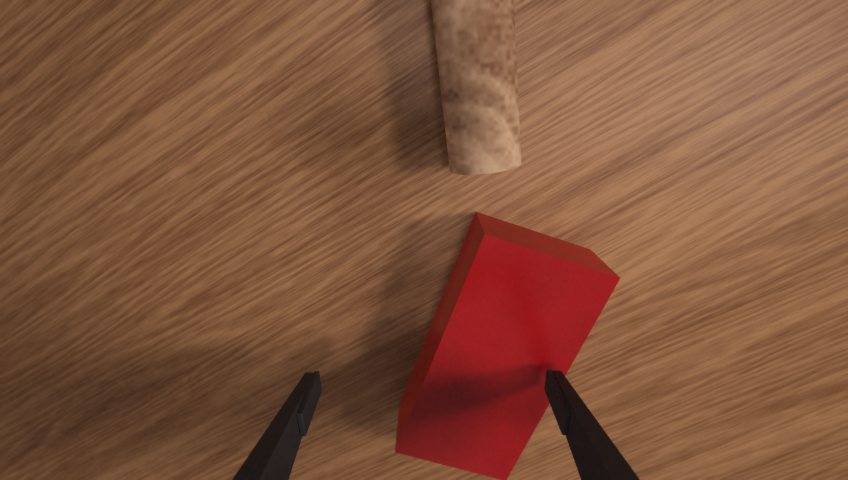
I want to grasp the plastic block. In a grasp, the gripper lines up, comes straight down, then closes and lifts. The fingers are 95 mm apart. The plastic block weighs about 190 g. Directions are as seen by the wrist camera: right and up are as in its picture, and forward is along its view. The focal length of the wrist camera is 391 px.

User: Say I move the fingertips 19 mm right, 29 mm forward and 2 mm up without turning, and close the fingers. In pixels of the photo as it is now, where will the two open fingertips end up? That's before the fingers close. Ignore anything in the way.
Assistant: (373, 357) and (565, 355)

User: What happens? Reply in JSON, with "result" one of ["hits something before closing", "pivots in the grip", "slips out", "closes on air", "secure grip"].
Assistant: {"result": "secure grip"}
